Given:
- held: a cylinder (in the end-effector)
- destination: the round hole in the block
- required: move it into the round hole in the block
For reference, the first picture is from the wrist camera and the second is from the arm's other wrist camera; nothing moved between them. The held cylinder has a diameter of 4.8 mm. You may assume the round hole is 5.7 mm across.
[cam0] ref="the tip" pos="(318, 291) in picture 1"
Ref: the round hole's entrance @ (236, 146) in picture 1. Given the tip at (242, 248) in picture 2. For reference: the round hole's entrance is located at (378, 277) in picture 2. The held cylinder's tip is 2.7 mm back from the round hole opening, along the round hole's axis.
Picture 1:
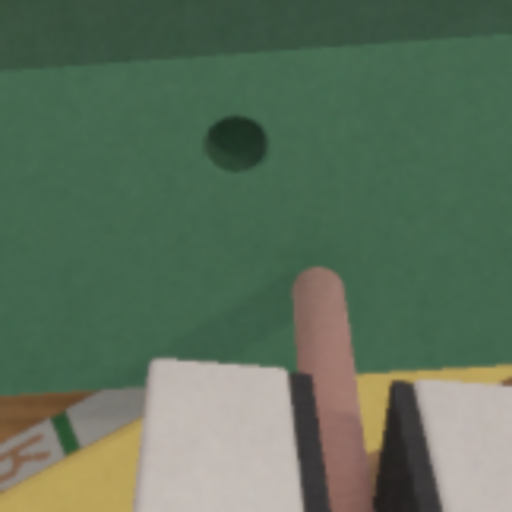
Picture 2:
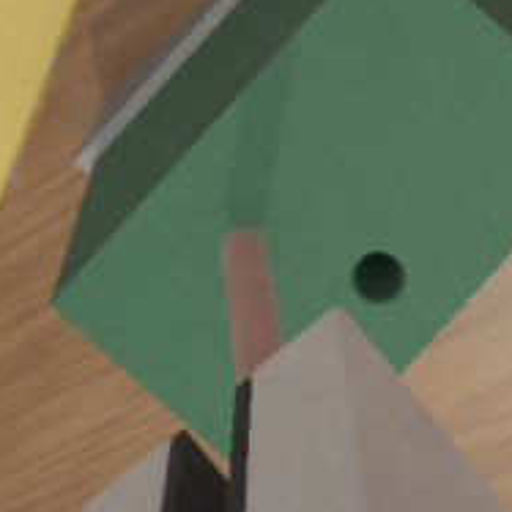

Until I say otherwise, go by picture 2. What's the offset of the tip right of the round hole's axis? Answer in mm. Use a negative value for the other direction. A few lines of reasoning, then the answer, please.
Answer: Tip at (242, 248), round hole at (378, 277)
Gap along the axis ≈ 2.7 mm
Pushed straight in, it lands at (243, 237)
Its miss has a component of 134.1 px left
Scale that way ≈ 8.92 px/mm
Offset = 134.1 / 8.92 = 15.0 mm
Final answer: -15.0

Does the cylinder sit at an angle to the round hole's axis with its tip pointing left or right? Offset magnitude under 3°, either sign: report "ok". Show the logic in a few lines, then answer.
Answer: Tip at (242, 248)
20 mm back along its center line: (258, 356)
If it were straight, that would be at (235, 344)
The difference has a component of 23.3 px right
At about 10.23 px/mm, that's 23.3 / 10.23 = 2.3 mm
Its tail end leans asin(2.3 / 20) = 7° that way, so its tip points left
Final answer: left

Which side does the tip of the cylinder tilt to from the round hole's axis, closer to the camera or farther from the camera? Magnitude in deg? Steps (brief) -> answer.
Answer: Tip at (242, 248)
20 mm back along its center line: (258, 356)
If it were straight, that would be at (235, 344)
The difference has a component of 12.5 px farther from the camera
At about 10.01 px/mm, that's 12.5 / 10.01 = 1.2 mm
Its tail end leans asin(1.2 / 20) = 3° that way, so its tip points closer to the camera
Final answer: closer, 3°

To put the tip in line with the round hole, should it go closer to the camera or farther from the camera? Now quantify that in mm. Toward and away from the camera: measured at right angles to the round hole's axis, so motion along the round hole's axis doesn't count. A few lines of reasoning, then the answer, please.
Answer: Picture 2: tip at (242, 248), round hole at (378, 277)
Picture 1: tip at (318, 291), round hole at (236, 146)
Let g be the gap along the axis, d the offset away from picture 2's camera, and s the offset to the right in picture 2
s ≈ -15.0 mm
In picture 2 it looks -4.3 mm out along the axis: 0.45 g + 0.89 d + 0.08 s = -4.3
In picture 1 it looks 14.2 mm out along the axis: 0.43 g - 0.61 d - 0.67 s = 14.2
Solving: g = 2.7 mm, d = -4.9 mm
Final answer: farther, 4.9 mm
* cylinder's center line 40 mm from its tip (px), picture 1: (340, 504)
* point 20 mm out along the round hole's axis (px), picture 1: (244, 249)
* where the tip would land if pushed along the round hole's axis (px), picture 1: (315, 277)
